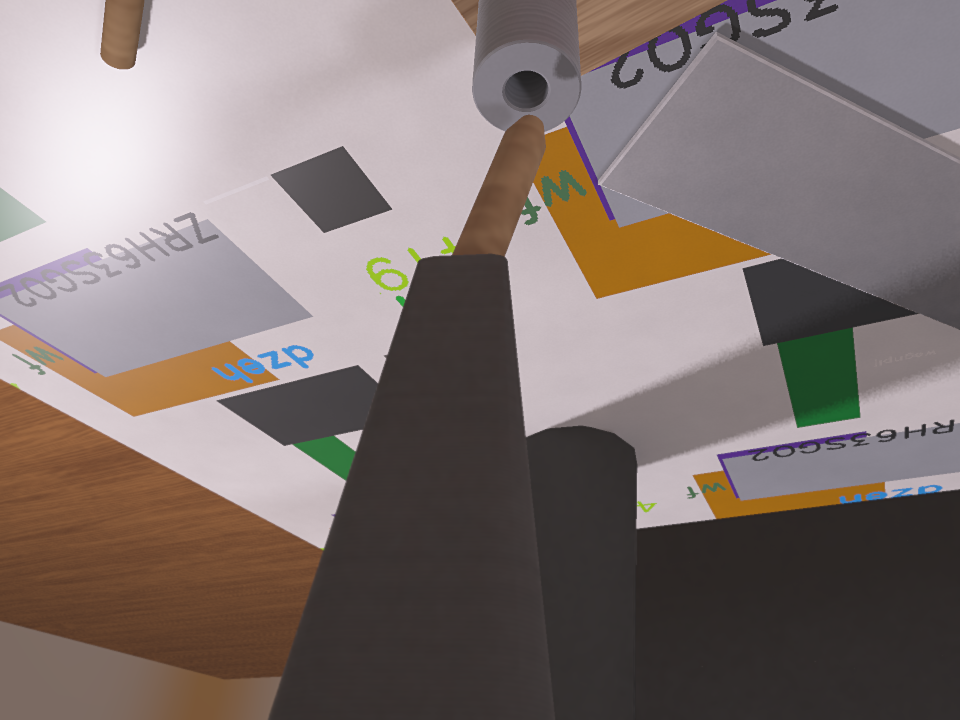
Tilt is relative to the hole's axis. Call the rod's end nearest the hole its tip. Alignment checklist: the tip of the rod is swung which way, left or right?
right

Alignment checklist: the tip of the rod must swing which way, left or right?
left

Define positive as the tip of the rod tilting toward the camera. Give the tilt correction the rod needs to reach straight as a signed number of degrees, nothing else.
-2.1

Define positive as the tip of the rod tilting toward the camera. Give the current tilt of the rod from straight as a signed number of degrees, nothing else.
2.1

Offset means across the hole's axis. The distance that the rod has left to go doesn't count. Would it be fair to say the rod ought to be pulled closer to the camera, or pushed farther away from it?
pulled

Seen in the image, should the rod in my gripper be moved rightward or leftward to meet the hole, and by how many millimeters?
Leftward, 1.0 mm

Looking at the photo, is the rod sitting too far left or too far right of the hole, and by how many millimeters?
Too far right, 1.0 mm
